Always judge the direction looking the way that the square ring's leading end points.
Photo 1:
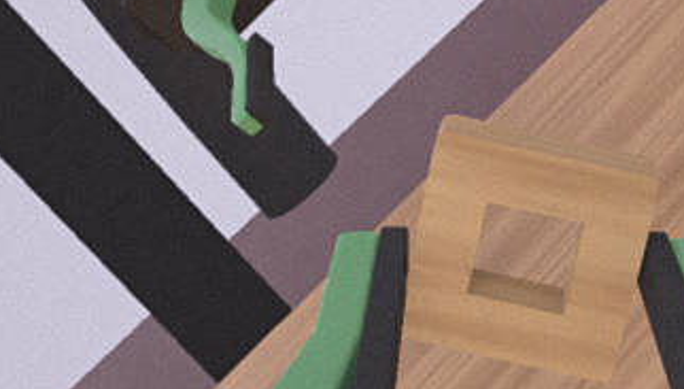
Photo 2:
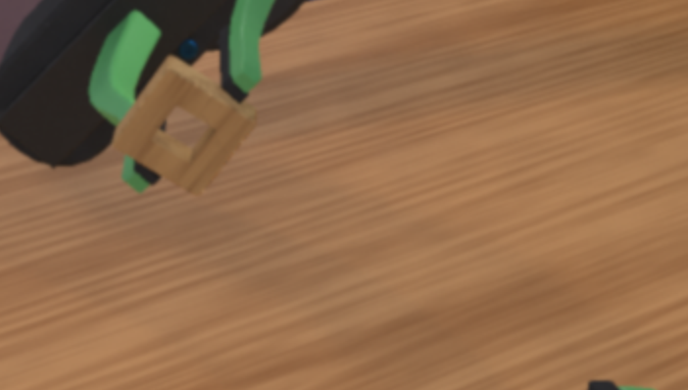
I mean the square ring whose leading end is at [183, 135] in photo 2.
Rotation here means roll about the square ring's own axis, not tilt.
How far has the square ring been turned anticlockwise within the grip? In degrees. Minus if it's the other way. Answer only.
-10

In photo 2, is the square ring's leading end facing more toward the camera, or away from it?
Toward

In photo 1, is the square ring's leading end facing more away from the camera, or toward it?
Away
